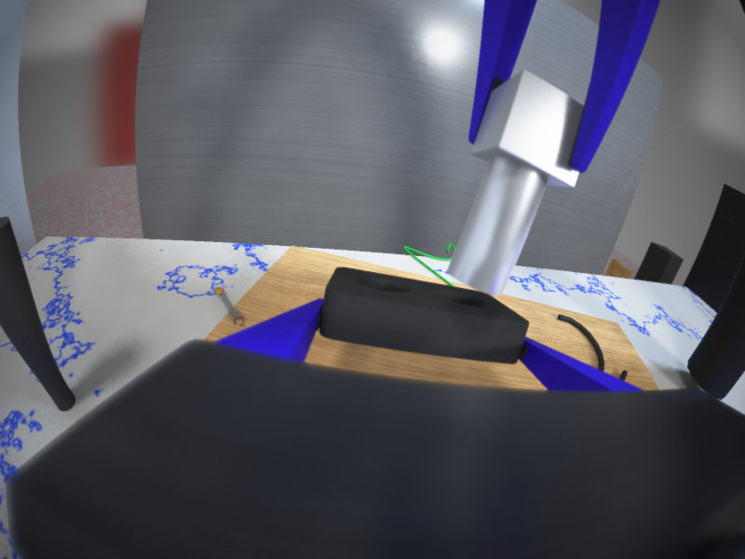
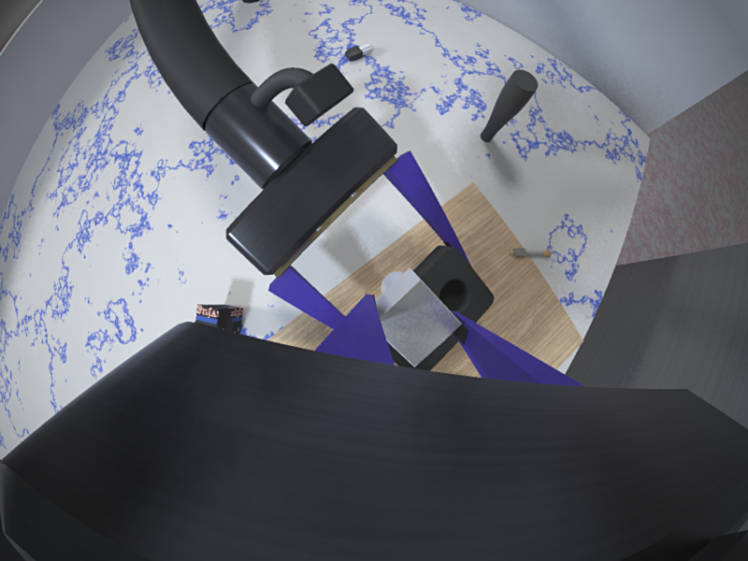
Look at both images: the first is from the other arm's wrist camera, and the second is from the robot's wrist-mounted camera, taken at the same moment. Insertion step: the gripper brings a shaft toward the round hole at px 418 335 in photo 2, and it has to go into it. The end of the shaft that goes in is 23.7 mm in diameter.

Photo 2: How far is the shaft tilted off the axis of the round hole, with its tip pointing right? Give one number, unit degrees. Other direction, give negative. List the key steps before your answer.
Tip at [397, 287]
50 mm back along its center line: [408, 308]
If it were straight, that would be at [424, 305]
The difference has a component of 15.3 px left
At about 1.67 px/mm, that's 15.3 / 1.67 = 9.2 mm
Its tail end leans asin(9.2 / 50) = 11° that way, so its tip points right
=> +11

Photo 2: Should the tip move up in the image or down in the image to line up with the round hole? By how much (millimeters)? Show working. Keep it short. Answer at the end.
Tip at [397, 287], round hole at [418, 335]
Gap along the axis ≈ 16.8 mm
Pushed straight in, it lands at [390, 283]
Its miss has a component of 53.8 px up in the image
Scale that way ≈ 1.23 px/mm
Offset = 53.8 / 1.23 = 43.7 mm
=> Down, 43.7 mm

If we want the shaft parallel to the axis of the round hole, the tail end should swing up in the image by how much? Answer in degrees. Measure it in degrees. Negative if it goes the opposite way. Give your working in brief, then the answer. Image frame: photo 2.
Tip at [397, 287]
50 mm back along its center line: [408, 308]
If it were straight, that would be at [424, 305]
The difference has a component of 1.8 px down in the image
At about 1.72 px/mm, that's 1.8 / 1.72 = 1.0 mm
Its tail end leans asin(1.0 / 50) = 1° that way, so its tip points up in the image
=> +1

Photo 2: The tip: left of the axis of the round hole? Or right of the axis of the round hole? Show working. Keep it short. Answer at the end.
Tip at [397, 287], round hole at [418, 335]
Gap along the axis ≈ 16.8 mm
Pushed straight in, it lands at [390, 283]
Its miss has a component of 29.3 px left
Scale that way ≈ 1.21 px/mm
Offset = 29.3 / 1.21 = 24.2 mm
=> Left
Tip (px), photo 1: [474, 282]
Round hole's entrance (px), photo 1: [460, 297]
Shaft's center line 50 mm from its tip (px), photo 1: [521, 162]
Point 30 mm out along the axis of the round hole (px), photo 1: [472, 244]
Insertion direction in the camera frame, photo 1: [-0.18, 0.97, 0.19]
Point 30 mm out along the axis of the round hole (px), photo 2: [433, 348]
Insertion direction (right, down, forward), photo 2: [-0.23, -0.18, 0.96]
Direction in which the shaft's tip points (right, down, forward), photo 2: [-0.05, -0.20, 0.98]
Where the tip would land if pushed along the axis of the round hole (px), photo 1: [464, 322]

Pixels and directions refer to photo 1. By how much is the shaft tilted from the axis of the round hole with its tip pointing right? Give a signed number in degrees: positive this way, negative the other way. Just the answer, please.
-10

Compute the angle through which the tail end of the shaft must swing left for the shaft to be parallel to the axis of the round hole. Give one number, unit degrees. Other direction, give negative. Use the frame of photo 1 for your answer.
+10
